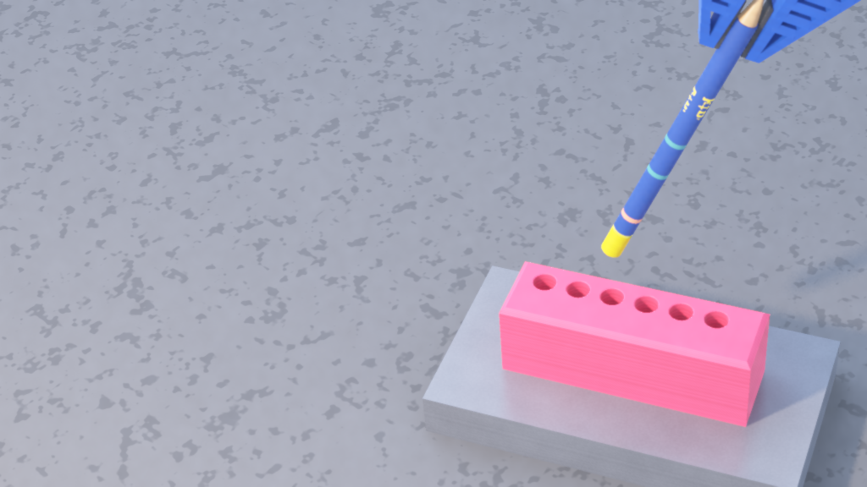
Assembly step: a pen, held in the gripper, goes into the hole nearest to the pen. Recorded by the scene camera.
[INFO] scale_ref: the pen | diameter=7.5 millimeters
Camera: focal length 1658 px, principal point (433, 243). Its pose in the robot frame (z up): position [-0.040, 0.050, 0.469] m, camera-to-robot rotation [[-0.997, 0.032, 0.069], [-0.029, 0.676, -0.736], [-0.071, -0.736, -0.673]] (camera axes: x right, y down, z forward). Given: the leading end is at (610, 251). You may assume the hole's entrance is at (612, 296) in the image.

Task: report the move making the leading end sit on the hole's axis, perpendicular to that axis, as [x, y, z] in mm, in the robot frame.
[-0.8, -0.4, 0.0]

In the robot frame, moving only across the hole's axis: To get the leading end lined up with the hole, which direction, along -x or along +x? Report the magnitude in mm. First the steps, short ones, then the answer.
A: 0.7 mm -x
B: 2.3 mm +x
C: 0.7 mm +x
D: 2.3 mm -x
Move right ≈ 0.7 mm, along [-1.00, 0.05, 0.00]
Move farther from the camera ≈ 0.4 mm, along [-0.05, -1.00, 0.00]
x: 0.7 × -1.0 + 0.4 × -0.05 = -0.7 mm
Final answer: A

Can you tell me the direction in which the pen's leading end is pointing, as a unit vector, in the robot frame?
[0.40, -0.01, -0.92]

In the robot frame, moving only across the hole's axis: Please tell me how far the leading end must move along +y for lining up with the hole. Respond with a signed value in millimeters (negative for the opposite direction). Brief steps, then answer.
Move right ≈ 0.7 mm, along [-1.00, 0.05, 0.00]
Move farther from the camera ≈ 0.4 mm, along [-0.05, -1.00, 0.00]
y: 0.7 × 0.05 + 0.4 × -1.0 = -0.4 mm
Final answer: -0.4

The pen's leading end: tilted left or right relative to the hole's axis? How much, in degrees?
24 degrees left

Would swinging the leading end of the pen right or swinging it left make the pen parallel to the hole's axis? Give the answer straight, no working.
right
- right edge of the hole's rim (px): (624, 296)
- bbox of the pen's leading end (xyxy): [602, 245, 617, 257]
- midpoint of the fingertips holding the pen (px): (728, 47)
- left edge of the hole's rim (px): (600, 296)
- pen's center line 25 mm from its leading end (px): (639, 201)
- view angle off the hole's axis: 46 degrees
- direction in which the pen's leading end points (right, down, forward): [-0.33, 0.68, 0.65]
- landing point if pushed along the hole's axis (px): (610, 297)
